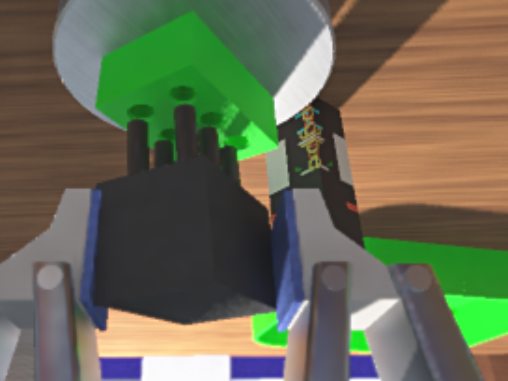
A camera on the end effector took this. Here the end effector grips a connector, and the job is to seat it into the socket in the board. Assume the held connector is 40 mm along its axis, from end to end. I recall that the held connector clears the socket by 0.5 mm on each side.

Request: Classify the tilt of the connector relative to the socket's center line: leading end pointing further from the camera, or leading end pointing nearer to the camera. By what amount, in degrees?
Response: 6 degrees nearer

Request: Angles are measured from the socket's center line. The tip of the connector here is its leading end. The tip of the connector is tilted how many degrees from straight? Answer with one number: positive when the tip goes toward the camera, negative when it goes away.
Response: +6°

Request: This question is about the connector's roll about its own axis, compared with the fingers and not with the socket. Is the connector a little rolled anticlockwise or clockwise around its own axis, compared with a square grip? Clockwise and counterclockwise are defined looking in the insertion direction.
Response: anticlockwise

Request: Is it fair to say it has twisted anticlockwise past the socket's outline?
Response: No

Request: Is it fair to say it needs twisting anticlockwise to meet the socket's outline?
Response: Yes

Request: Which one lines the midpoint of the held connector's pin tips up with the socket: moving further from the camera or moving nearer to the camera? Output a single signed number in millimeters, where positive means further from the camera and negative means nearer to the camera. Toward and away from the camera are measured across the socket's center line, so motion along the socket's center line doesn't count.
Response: 2

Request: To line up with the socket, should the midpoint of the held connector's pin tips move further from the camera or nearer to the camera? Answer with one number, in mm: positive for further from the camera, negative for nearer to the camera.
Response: 2

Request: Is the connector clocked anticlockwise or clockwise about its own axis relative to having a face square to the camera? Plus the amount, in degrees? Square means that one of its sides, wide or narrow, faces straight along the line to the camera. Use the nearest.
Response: 25 degrees anticlockwise

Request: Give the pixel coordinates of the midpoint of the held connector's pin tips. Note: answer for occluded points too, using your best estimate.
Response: (185, 137)

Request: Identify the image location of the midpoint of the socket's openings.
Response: (191, 128)

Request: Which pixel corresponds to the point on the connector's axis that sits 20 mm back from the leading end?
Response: (190, 217)

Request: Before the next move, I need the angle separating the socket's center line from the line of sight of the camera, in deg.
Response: 56

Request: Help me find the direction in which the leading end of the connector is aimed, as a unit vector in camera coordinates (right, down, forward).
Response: [-0.07, -0.88, 0.47]

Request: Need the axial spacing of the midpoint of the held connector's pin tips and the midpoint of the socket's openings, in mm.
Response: 4

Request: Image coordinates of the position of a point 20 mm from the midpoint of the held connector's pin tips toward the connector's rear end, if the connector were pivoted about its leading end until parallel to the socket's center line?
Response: (183, 213)

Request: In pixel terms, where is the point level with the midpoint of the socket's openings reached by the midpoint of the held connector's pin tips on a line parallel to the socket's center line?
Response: (185, 124)
